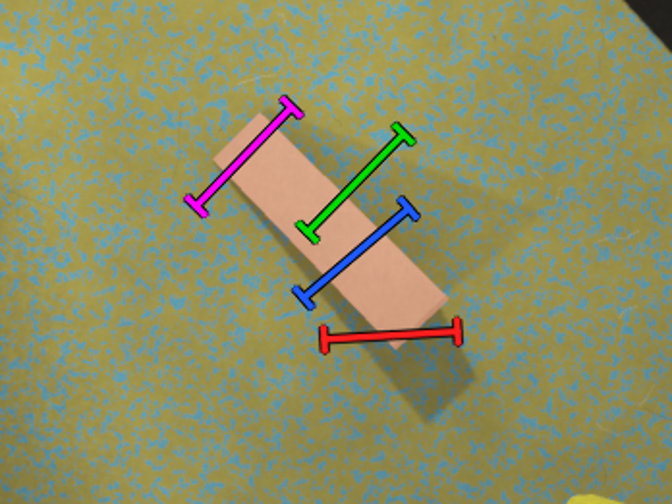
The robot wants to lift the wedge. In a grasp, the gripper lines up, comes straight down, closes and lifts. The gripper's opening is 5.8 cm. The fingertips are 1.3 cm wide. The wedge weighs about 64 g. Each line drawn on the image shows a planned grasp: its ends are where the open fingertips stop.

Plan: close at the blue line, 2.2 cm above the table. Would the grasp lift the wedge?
Yes
